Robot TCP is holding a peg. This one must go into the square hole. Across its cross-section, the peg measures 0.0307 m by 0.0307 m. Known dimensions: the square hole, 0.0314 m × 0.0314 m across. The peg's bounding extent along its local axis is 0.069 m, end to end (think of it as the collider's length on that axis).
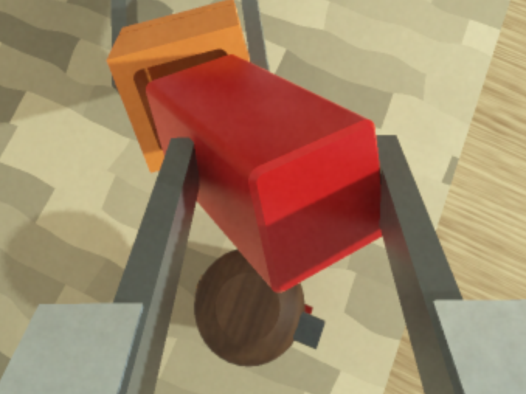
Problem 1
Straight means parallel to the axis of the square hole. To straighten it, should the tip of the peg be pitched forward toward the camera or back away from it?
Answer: The tip should be pitched forward toward the camera.
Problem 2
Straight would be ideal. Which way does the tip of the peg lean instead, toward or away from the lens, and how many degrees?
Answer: Away from the lens, 7°
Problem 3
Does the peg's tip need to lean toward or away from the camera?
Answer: It needs to lean toward the camera.
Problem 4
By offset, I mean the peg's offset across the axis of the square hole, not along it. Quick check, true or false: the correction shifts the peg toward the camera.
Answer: False
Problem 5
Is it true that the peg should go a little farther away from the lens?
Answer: Yes
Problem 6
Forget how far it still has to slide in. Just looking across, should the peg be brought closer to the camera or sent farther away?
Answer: farther away
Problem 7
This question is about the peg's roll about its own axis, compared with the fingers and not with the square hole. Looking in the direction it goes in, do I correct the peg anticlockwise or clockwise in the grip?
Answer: clockwise
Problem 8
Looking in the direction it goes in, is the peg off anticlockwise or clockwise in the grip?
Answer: anticlockwise
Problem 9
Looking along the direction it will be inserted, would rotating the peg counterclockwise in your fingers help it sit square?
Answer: No
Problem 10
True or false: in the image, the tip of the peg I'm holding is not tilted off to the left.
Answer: False
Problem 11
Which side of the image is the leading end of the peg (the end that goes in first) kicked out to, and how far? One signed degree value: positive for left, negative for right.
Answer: 22°
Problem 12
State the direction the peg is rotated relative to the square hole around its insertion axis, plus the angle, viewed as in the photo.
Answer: clockwise, 4°
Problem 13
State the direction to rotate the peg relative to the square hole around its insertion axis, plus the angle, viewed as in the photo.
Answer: counterclockwise, 4°
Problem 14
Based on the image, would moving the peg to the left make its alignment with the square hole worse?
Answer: No
